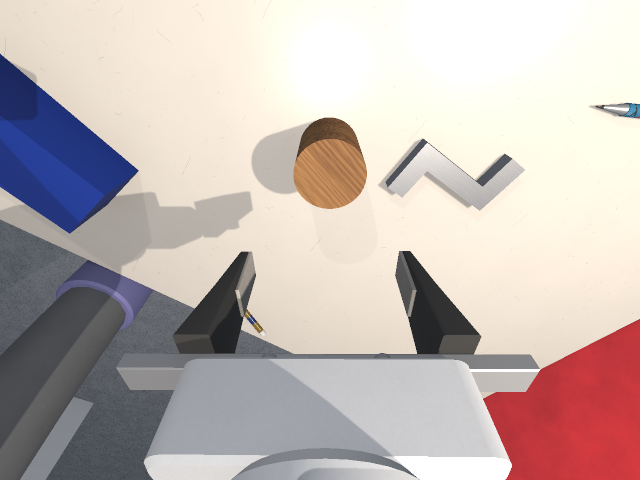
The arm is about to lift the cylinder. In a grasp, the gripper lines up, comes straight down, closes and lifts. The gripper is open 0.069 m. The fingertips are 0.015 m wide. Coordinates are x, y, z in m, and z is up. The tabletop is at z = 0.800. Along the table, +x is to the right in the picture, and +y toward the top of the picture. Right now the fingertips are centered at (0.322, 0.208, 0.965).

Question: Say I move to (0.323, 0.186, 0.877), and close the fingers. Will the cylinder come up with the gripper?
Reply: No

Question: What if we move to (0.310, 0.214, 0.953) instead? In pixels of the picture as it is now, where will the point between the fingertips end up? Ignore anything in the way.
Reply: (302, 240)

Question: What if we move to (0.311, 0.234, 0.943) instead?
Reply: (303, 195)

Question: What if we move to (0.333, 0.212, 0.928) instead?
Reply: (345, 218)

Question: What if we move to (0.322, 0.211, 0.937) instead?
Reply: (325, 228)
